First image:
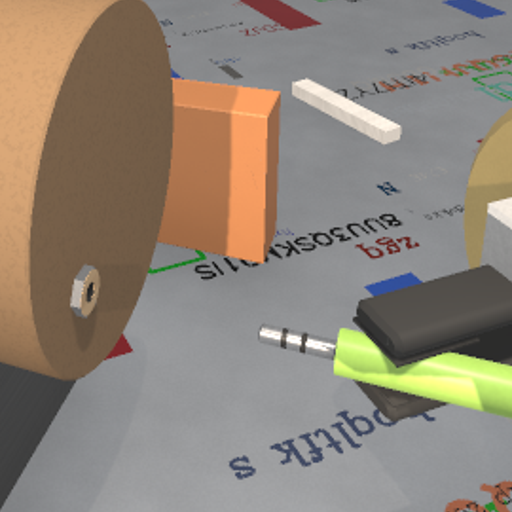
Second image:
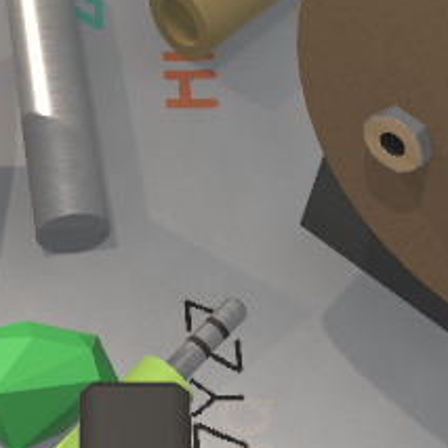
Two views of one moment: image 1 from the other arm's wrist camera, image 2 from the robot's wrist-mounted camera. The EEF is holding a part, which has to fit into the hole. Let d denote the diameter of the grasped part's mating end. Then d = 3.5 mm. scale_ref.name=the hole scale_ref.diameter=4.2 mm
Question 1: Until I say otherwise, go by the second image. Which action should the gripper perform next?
It's lined up and straight, so slide it straight in.
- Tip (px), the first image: x=259, y=332
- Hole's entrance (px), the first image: x=90, y=292
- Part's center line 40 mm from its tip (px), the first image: x=499, y=389
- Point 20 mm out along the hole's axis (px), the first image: x=186, y=315
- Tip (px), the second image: x=238, y=305
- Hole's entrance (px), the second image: x=392, y=144
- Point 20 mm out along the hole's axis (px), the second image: x=304, y=236
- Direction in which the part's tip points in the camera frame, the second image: [0.67, -0.68, 0.31]
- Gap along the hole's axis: 33.9 mm
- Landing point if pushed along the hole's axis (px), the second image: x=392, y=144
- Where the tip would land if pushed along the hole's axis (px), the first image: x=90, y=292
